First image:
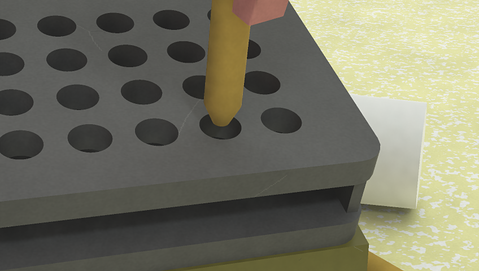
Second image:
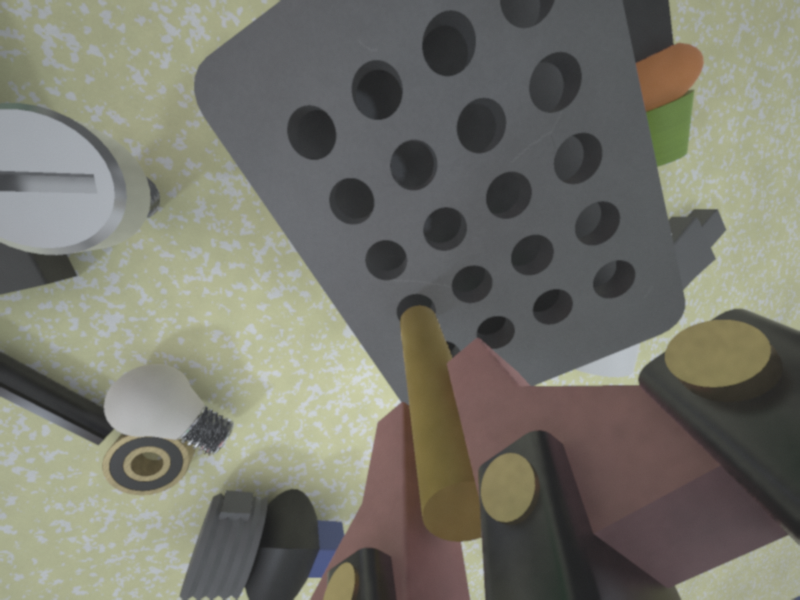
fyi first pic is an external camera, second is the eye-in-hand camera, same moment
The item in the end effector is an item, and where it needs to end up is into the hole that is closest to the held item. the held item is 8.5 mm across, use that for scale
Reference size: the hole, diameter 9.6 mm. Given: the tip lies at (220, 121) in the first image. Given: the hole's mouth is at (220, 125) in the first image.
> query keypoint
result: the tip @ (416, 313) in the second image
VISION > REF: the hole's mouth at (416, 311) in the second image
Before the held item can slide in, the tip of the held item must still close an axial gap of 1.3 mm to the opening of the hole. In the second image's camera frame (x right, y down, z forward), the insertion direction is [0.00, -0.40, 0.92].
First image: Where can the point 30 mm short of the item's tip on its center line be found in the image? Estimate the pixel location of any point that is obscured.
(232, 2)

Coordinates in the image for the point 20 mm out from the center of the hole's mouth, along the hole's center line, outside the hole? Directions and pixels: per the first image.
(231, 52)

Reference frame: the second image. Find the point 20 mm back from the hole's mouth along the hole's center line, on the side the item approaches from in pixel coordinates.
(421, 359)

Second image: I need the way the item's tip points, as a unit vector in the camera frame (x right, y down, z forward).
[-0.04, -0.35, 0.94]

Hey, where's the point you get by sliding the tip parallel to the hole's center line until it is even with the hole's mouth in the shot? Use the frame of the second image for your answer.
(416, 311)

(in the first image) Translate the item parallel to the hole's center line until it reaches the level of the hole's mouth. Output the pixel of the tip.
(220, 125)

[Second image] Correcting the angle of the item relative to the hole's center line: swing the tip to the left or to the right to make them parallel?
right

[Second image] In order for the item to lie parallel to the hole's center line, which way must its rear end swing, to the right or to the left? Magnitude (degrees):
left, 3°

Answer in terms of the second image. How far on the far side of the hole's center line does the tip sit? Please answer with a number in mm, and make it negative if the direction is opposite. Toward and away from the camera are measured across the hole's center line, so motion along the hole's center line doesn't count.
-0.1

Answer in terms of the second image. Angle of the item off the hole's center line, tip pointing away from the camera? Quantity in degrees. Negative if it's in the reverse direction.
3
